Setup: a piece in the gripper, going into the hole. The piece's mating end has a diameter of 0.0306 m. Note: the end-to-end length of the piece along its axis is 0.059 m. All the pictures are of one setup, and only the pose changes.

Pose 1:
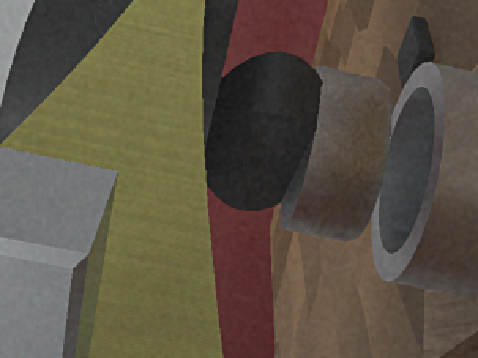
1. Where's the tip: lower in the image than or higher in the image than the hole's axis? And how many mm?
0 mm
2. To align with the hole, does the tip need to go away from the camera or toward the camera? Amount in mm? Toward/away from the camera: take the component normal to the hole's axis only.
0 mm
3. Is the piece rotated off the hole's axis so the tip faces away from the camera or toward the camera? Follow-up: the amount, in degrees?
0°
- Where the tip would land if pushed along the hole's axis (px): x=404, y=168
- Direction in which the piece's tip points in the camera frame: [0.96, 0.23, 0.14]

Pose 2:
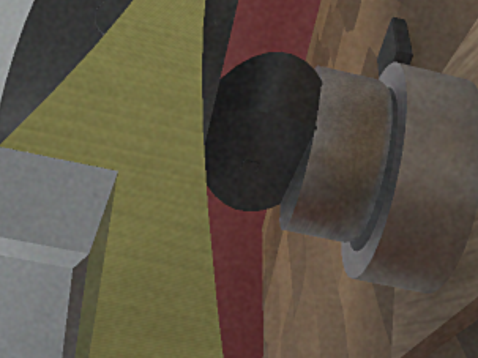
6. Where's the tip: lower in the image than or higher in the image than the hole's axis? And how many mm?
Higher, 1 mm
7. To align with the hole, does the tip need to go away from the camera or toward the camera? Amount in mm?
Away, 3 mm
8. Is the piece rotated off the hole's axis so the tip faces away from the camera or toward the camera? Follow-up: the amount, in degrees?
0°
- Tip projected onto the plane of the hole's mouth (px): x=375, y=163
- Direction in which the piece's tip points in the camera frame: [0.96, 0.23, 0.13]

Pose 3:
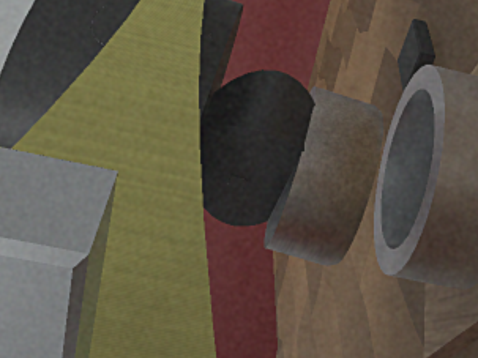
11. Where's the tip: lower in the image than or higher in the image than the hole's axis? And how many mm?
Lower, 5 mm
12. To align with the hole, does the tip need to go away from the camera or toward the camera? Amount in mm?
Away, 6 mm
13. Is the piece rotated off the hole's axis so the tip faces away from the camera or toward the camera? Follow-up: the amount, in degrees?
Toward, 2°
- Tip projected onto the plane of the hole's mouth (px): x=408, y=196
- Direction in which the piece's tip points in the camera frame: [0.95, 0.31, 0.09]
